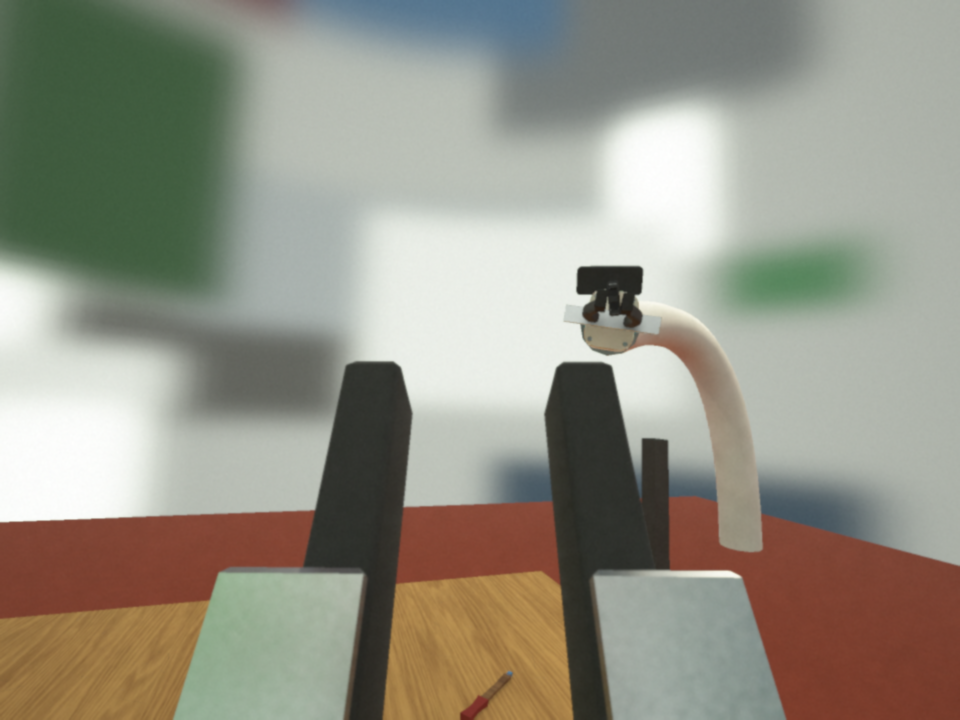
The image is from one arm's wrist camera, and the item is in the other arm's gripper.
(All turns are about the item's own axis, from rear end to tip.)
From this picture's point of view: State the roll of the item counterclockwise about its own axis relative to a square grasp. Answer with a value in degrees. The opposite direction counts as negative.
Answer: 13

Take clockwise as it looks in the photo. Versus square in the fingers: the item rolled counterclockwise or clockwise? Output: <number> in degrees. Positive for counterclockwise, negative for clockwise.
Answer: 13

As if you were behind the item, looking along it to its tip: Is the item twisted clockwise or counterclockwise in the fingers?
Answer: Clockwise

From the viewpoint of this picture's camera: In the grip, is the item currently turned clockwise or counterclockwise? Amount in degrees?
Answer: Counterclockwise, 13°
